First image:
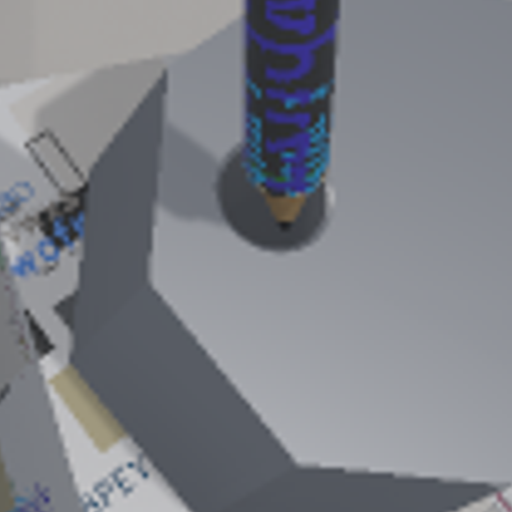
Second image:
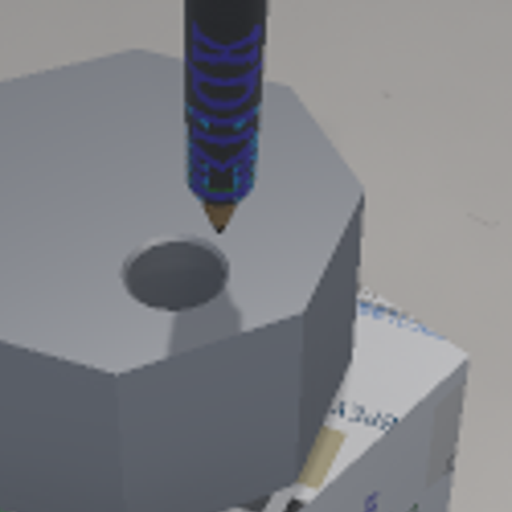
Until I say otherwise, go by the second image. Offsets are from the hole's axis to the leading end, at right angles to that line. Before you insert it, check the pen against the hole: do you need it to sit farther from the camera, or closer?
Closer
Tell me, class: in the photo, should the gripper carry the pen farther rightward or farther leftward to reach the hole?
It should carry it farther leftward.
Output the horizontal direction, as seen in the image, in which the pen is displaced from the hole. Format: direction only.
right
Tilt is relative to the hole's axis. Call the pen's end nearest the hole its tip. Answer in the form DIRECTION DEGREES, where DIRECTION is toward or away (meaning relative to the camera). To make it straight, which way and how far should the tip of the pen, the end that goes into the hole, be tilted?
toward 20
